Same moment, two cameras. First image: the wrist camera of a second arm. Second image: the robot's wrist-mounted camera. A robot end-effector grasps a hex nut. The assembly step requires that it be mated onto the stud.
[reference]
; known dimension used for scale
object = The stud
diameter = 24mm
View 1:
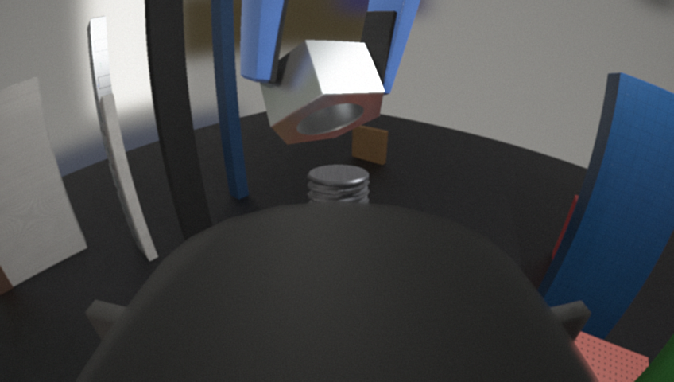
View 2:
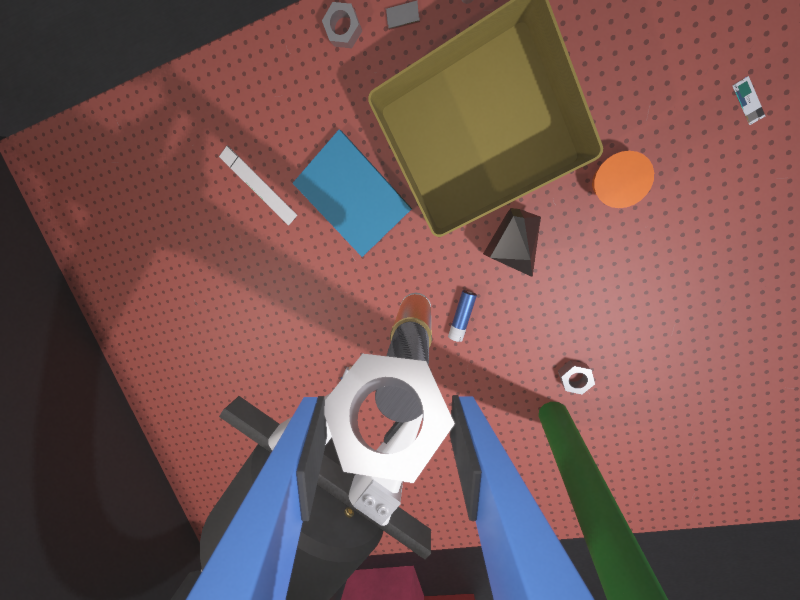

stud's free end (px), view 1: (338, 172)
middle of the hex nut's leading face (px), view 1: (330, 120)
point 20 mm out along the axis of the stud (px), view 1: (338, 119)
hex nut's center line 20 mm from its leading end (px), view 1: (315, 74)
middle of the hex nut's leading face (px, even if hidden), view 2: (390, 419)
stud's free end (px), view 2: (401, 398)
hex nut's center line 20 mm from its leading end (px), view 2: (386, 414)
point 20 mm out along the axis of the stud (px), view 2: (397, 421)
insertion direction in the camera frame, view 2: [0.11, -0.20, 0.97]
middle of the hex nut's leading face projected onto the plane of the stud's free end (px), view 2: (394, 396)
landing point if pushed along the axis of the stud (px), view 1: (331, 173)
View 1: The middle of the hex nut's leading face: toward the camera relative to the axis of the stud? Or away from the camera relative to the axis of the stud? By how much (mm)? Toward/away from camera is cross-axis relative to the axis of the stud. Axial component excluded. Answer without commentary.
toward, 1 mm
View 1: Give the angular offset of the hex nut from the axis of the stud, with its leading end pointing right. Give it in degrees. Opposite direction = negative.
16
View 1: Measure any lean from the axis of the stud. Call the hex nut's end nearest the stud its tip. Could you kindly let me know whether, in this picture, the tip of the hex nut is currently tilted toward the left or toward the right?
The tip is tilted toward the right.
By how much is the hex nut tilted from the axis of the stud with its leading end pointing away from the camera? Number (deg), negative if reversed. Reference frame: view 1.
-28
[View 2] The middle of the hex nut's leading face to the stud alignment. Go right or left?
right
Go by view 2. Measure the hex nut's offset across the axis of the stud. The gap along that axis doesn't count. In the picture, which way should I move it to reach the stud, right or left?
right
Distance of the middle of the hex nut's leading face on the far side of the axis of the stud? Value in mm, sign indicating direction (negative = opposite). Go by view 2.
0
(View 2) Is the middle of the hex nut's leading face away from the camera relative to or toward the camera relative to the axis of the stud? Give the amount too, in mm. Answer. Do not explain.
0 mm
